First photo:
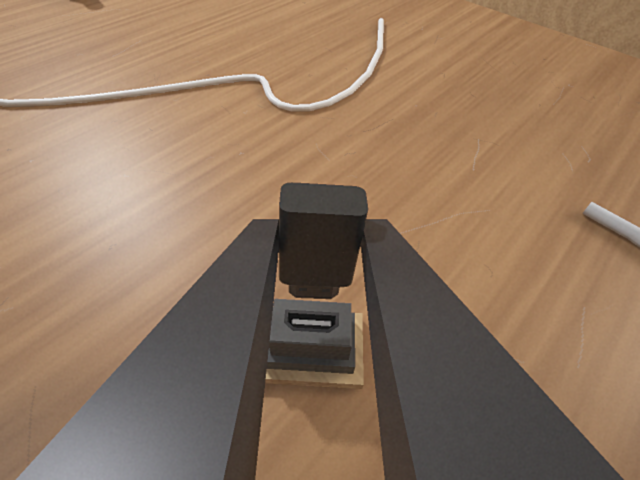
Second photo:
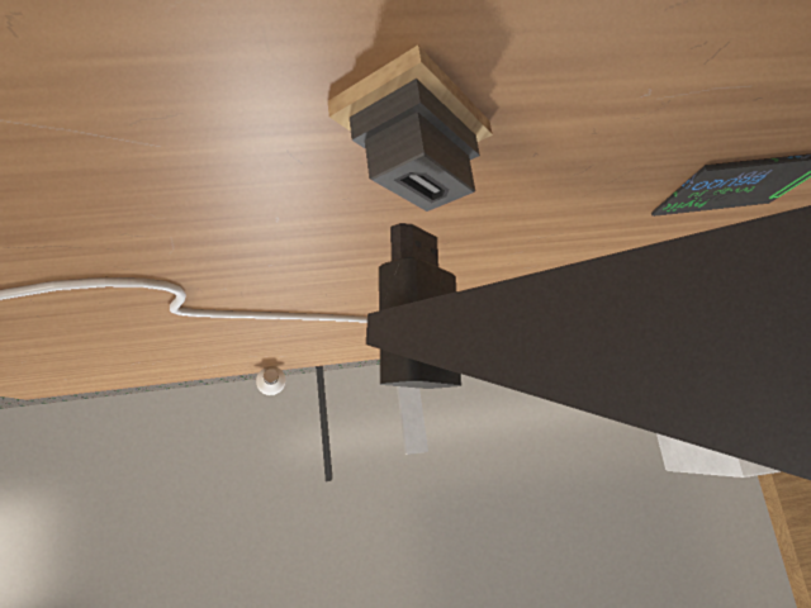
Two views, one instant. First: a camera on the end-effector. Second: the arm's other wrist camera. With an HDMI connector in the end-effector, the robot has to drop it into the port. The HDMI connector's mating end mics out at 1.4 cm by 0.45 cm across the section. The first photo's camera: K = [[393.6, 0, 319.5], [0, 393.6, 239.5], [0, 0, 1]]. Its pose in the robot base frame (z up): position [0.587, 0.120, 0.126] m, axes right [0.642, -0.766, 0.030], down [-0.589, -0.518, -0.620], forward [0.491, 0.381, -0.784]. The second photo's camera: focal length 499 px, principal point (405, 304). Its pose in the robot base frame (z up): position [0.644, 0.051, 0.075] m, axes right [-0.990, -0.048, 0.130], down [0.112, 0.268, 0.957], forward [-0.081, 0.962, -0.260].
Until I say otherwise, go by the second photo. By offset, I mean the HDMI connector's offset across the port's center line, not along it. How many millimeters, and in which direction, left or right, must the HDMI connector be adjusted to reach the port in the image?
3.4 mm, right
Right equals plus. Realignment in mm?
3.4 mm
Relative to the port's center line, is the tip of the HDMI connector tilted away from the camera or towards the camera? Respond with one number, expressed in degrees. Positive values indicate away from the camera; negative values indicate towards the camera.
-1
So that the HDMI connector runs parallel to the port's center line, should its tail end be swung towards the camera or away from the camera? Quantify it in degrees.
1° towards
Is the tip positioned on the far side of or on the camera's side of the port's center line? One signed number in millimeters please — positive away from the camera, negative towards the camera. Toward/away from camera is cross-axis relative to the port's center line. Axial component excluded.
1.7
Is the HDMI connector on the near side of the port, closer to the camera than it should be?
No
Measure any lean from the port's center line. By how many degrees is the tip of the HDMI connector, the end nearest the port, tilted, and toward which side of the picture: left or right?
6° to the right
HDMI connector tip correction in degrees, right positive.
-6
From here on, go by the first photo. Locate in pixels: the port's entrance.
(311, 321)
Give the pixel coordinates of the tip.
(313, 292)
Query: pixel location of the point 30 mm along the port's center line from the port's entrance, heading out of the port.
(313, 262)
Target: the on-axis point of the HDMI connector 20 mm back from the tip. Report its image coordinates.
(318, 243)
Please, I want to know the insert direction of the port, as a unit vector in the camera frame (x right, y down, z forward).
[-0.03, 0.62, 0.78]
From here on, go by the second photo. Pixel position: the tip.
(417, 232)
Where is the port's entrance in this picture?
(425, 186)
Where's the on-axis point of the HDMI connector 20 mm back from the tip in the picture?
(420, 318)
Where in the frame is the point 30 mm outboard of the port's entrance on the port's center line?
(445, 312)
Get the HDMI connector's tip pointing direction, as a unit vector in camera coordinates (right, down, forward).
[-0.02, -0.97, 0.24]
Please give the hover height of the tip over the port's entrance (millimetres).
10.0
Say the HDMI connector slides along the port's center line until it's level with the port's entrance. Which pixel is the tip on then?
(411, 192)
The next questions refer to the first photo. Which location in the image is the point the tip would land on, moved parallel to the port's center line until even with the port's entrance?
(312, 309)
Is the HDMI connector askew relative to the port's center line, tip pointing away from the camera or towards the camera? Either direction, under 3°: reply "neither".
Towards
